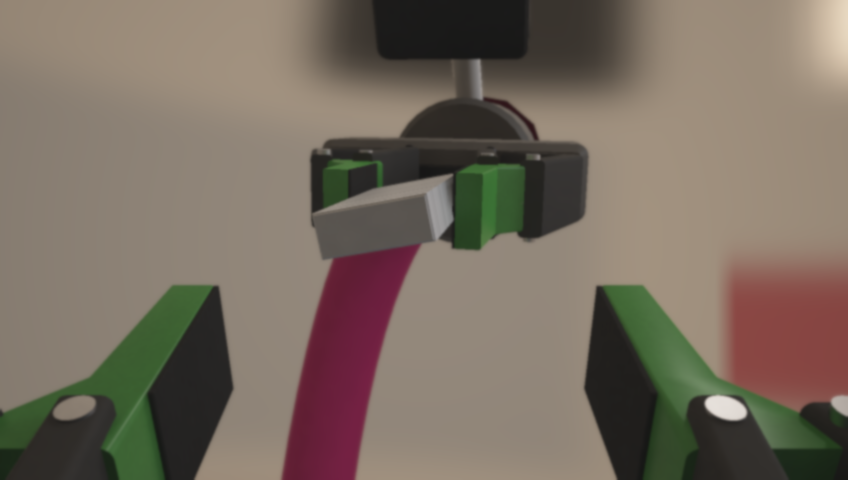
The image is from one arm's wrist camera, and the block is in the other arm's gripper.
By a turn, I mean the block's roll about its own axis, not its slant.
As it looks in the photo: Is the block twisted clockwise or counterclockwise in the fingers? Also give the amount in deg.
12° counterclockwise
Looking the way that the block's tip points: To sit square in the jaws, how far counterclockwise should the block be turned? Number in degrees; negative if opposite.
+12
